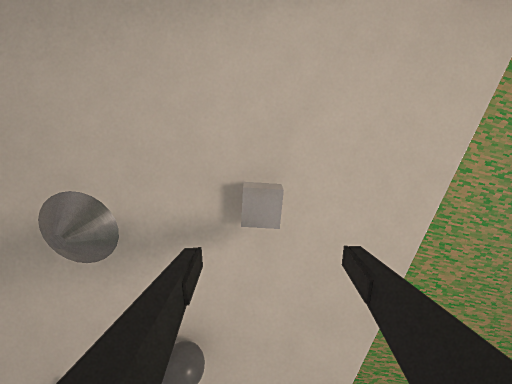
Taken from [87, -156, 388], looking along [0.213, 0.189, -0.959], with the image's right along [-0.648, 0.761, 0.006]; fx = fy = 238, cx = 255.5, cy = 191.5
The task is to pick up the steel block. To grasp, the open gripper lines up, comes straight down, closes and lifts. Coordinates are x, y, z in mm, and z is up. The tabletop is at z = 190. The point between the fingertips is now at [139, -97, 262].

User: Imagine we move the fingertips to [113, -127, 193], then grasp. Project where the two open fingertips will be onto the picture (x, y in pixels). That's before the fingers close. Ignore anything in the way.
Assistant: [210, 169] and [311, 168]

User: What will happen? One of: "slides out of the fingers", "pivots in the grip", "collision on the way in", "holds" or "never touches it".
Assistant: never touches it

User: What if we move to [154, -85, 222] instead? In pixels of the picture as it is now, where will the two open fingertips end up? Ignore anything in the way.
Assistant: [214, 249] and [321, 248]

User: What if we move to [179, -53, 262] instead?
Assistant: [220, 334] and [345, 332]

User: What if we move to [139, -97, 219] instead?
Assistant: [214, 226] and [322, 225]
